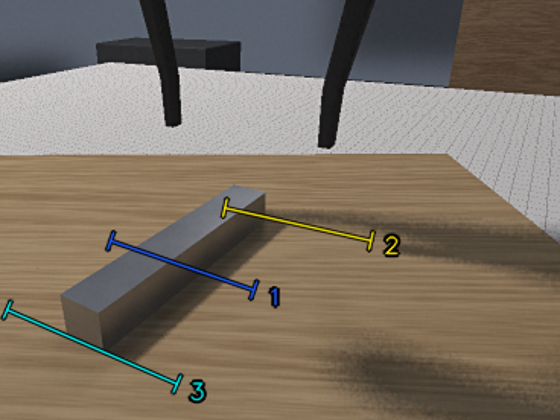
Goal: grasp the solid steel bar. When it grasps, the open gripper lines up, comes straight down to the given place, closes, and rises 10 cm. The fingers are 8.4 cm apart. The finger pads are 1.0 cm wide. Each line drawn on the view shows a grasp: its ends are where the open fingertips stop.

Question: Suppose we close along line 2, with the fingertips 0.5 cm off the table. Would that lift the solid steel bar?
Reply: No
